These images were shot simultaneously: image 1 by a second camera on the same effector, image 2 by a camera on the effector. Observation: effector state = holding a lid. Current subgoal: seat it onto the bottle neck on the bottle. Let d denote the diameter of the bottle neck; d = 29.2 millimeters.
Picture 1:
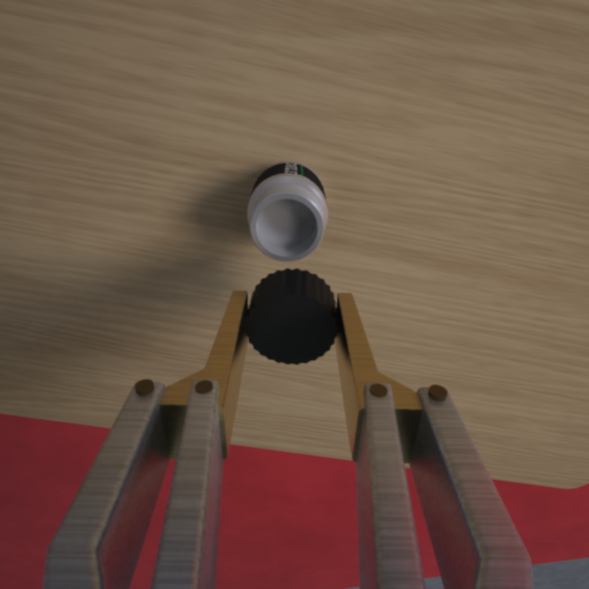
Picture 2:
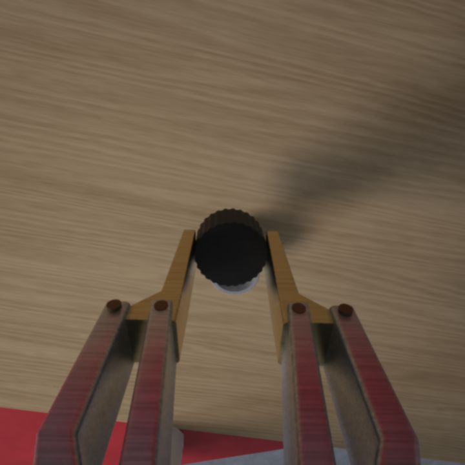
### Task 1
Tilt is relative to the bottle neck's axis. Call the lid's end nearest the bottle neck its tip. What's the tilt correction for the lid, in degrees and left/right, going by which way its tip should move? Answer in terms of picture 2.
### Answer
2.4° right
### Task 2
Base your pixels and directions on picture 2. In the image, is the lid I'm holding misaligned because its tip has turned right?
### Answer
No
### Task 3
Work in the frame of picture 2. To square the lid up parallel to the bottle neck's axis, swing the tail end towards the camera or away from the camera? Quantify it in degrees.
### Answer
Away, 2.6 degrees
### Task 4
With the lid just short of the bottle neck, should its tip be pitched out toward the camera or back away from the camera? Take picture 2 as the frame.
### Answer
Out toward the camera
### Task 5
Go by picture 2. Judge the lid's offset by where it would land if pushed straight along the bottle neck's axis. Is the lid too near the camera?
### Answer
Yes
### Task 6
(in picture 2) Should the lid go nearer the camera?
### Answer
No
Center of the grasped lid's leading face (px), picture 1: (293, 304)
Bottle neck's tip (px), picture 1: (286, 229)
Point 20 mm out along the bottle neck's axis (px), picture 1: (285, 251)
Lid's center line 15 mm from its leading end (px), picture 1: (291, 328)
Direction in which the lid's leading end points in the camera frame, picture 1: [0.05, -0.56, 0.83]
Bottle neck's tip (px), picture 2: (234, 275)
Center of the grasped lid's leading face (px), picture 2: (229, 239)
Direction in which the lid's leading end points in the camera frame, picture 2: [-0.04, -0.43, 0.90]
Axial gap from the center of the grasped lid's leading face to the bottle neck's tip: 9.0 mm
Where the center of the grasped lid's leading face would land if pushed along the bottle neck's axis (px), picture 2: (230, 231)
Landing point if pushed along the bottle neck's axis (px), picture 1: (293, 293)
